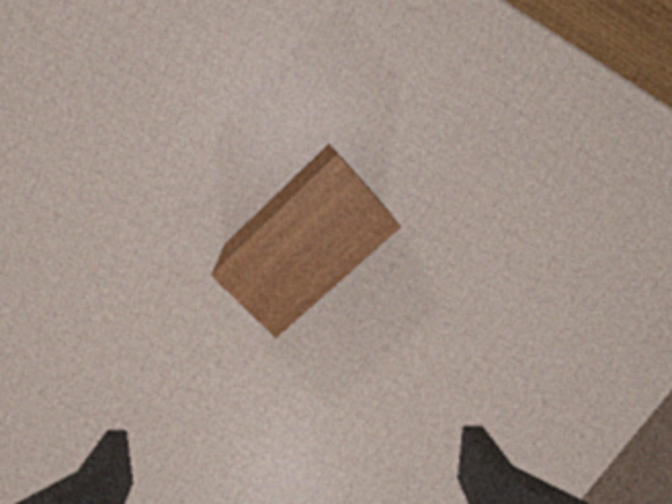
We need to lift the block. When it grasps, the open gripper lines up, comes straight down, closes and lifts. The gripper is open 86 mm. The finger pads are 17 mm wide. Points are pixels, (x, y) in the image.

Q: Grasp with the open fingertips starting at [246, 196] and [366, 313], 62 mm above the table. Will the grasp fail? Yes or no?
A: No
